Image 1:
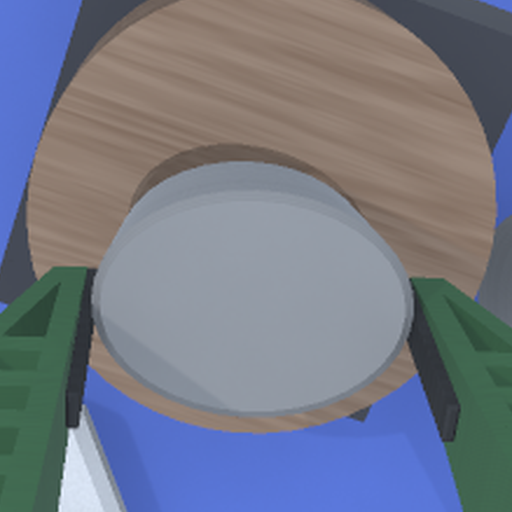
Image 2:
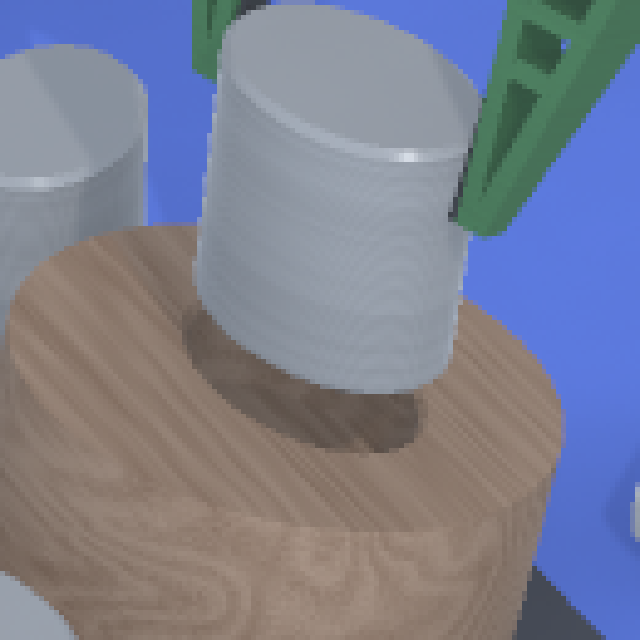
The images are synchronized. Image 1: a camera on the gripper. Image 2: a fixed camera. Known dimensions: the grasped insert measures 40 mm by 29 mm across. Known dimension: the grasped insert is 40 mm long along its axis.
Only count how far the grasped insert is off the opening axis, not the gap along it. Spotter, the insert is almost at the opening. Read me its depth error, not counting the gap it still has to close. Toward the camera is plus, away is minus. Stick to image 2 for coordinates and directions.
+2 mm
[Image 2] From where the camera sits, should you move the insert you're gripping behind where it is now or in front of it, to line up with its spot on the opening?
Behind
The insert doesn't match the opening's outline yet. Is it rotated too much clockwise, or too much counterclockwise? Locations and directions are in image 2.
It's rotated too much counterclockwise.
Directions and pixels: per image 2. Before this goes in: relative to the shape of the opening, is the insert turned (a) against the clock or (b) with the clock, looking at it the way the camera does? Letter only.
a
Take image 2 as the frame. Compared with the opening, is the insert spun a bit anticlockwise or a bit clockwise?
anticlockwise
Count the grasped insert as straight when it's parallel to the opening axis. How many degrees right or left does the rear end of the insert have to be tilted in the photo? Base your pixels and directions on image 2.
4° right.
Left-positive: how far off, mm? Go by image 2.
-1 mm
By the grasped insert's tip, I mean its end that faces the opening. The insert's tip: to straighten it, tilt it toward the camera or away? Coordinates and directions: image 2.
Toward, by 8°.
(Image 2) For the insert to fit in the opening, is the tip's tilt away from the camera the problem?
Yes
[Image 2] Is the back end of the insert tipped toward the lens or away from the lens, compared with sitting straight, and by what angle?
Toward the lens, 8°
